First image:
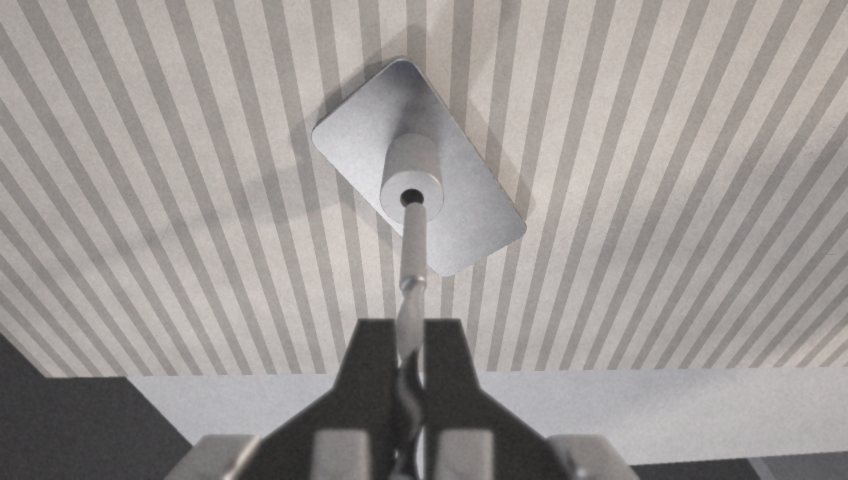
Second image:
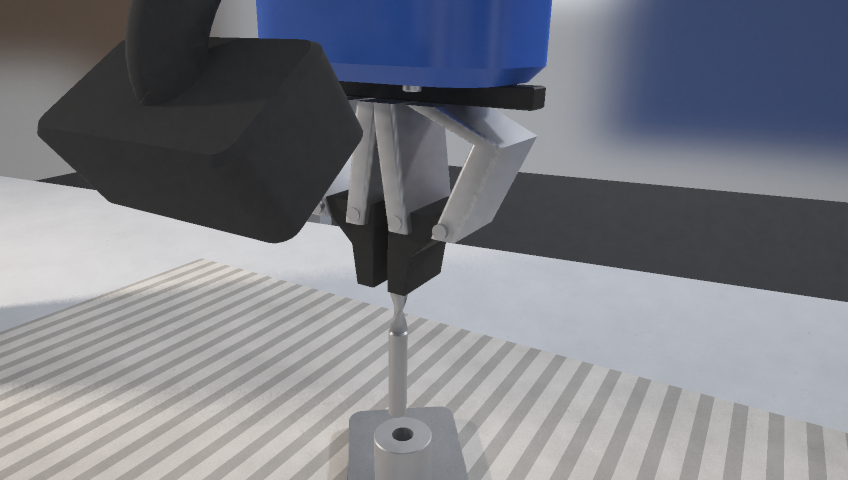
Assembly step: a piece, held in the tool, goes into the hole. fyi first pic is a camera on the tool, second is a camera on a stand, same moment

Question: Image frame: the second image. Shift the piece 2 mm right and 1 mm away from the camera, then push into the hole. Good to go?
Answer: Yes. It's already straight, so go ahead.
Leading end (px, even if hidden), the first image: [415, 210]
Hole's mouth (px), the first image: [411, 199]
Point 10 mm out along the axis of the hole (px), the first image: [411, 215]
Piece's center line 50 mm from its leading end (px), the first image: [410, 343]
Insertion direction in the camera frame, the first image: [-0.02, -0.59, 0.81]
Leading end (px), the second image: [397, 413]
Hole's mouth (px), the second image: [402, 434]
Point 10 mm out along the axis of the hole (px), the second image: [402, 411]
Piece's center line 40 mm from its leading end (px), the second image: [398, 314]
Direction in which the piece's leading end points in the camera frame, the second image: [-0.02, 0.94, 0.33]
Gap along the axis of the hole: 10 mm
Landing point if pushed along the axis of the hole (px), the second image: [397, 435]
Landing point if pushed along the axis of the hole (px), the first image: [415, 195]
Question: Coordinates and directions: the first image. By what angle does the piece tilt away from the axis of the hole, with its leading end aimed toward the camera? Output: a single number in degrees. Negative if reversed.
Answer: 1
